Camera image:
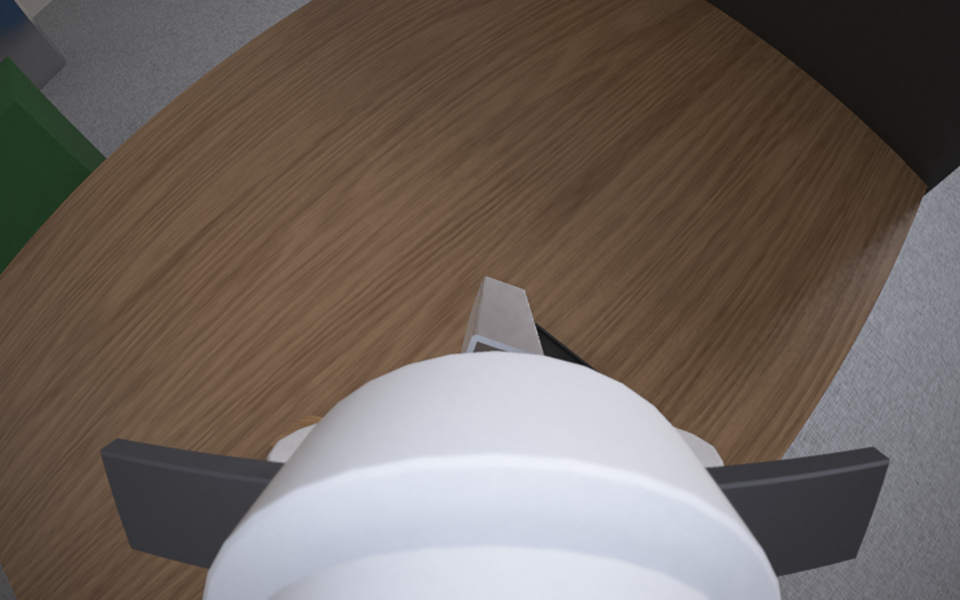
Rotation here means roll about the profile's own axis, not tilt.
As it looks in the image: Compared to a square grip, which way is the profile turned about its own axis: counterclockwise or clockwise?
clockwise
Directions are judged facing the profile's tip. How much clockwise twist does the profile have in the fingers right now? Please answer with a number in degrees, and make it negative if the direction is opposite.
-19
